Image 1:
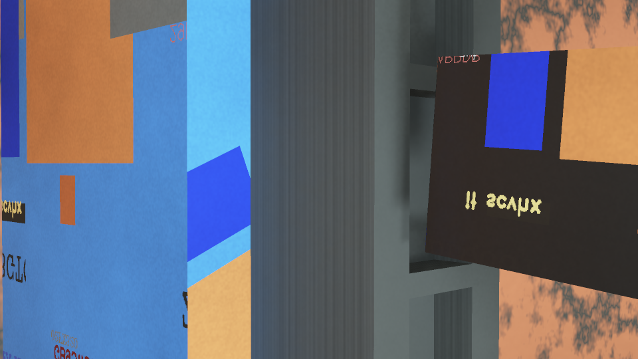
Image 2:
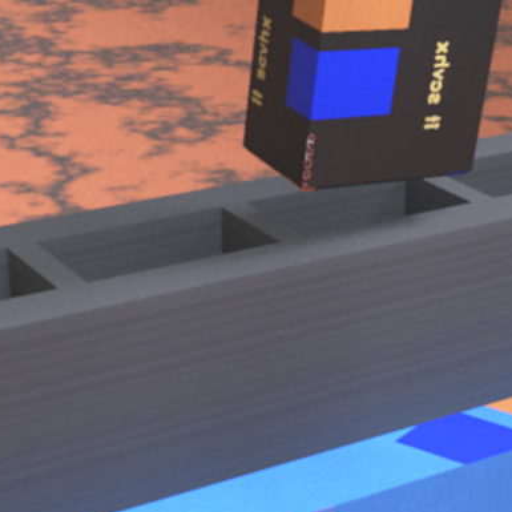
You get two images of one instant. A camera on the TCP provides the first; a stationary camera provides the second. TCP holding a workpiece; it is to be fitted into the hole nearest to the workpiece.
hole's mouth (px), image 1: (442, 180)
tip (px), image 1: (465, 156)
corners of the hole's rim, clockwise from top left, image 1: (409, 88), (473, 95), (472, 263), (409, 273)
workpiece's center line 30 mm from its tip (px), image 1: (619, 168)
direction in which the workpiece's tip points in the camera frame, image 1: [-0.62, -0.09, 0.78]
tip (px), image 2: (357, 163)
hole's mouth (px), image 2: (359, 202)
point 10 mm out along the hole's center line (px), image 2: (360, 146)
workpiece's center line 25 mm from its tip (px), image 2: (378, 16)
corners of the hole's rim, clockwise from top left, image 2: (244, 202), (406, 171), (472, 202), (306, 237)
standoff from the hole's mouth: 9 mm
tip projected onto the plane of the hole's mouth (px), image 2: (356, 216)
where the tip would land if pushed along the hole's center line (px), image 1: (423, 156)
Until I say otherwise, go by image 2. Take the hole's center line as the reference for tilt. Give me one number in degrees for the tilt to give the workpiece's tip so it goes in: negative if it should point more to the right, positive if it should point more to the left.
-6°
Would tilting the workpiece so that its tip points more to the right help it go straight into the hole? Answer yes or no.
yes
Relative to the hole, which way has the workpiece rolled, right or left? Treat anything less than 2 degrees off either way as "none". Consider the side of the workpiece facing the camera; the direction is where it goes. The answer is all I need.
none
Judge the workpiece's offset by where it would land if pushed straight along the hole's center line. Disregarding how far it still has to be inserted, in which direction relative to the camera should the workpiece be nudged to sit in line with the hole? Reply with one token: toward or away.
away
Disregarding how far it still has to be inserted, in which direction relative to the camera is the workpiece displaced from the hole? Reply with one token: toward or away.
toward
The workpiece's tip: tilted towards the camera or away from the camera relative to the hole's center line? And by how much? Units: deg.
away, 2 degrees
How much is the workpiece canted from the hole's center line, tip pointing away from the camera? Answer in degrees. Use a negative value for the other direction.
2
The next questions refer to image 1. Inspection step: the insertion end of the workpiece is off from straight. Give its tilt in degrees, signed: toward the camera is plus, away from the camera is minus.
-6°
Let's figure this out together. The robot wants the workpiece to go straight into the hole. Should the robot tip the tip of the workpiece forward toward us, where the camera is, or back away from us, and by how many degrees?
Forward toward us, 6 degrees.
